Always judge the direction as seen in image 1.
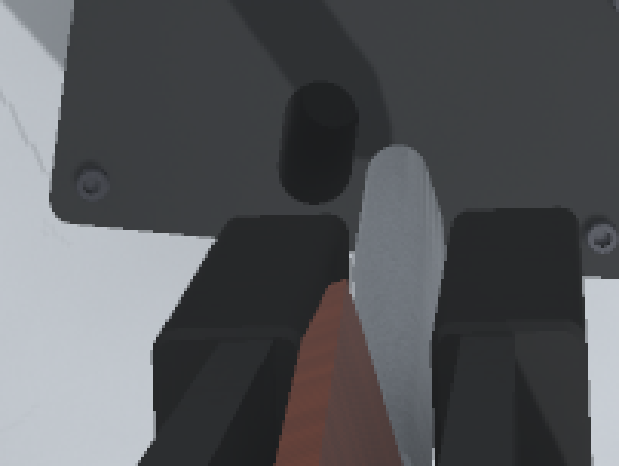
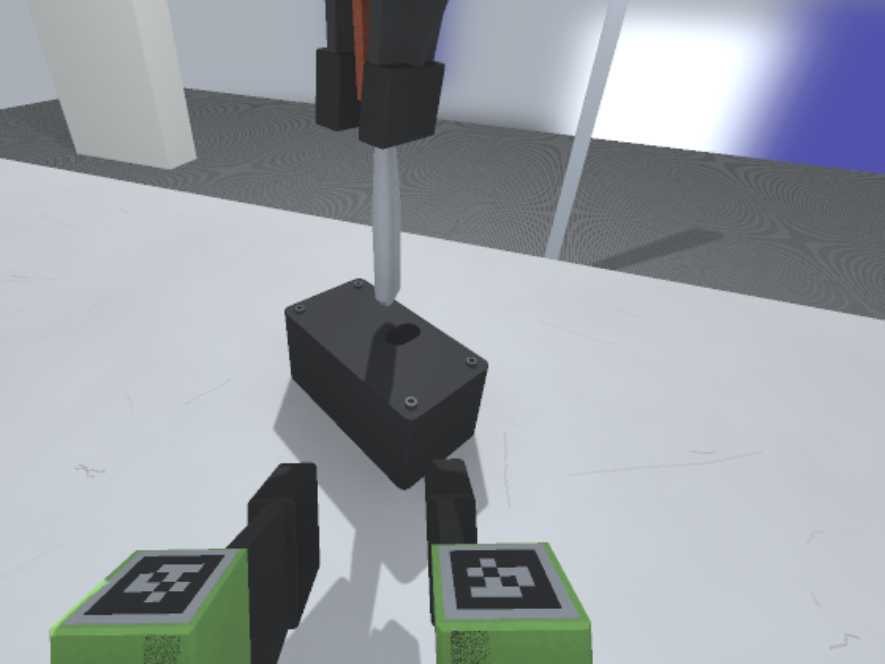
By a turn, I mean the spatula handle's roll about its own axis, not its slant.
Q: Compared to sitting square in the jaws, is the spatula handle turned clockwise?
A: no

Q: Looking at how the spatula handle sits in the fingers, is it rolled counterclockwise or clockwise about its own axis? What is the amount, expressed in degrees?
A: 16 degrees counterclockwise
